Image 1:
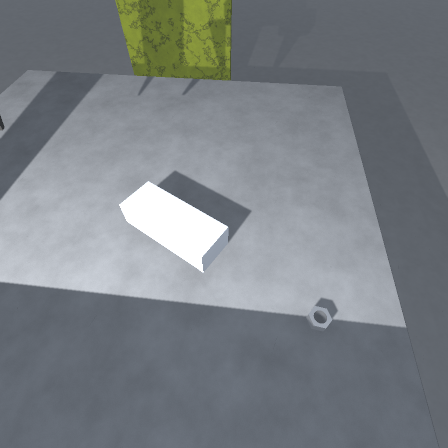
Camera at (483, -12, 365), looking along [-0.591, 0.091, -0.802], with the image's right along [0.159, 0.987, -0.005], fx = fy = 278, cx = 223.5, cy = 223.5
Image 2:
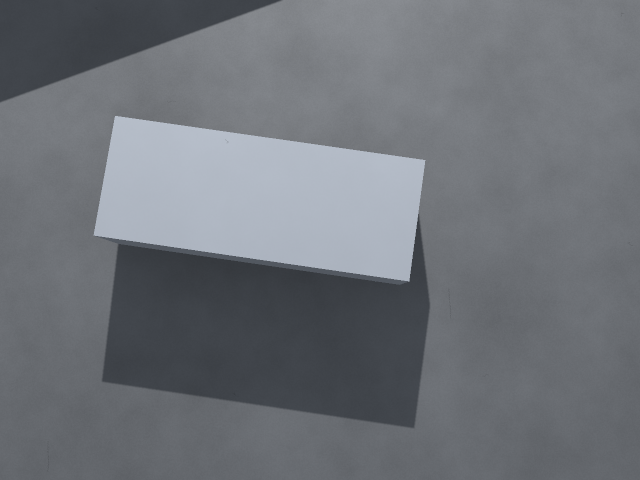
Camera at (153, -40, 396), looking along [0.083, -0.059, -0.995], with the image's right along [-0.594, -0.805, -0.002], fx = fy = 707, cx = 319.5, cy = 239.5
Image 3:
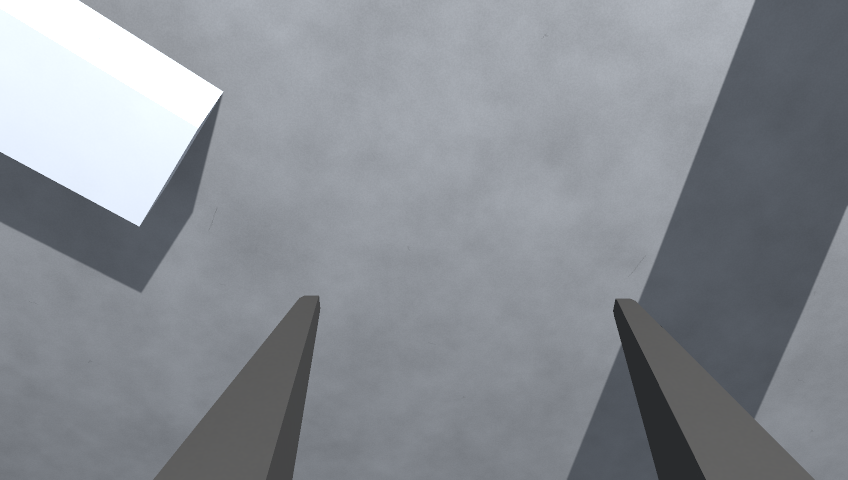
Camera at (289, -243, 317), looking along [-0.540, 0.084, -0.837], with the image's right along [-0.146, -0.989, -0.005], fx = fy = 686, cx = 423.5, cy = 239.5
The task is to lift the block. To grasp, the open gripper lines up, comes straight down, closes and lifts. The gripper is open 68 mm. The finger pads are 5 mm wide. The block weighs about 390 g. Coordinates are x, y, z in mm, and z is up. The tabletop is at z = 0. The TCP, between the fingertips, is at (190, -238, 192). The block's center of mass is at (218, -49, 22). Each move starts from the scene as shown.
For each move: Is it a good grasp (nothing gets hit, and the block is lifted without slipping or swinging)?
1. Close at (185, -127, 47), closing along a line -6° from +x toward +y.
No
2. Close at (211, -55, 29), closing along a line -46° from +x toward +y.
Yes
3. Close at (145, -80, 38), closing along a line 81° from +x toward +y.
No
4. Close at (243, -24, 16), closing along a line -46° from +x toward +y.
Yes
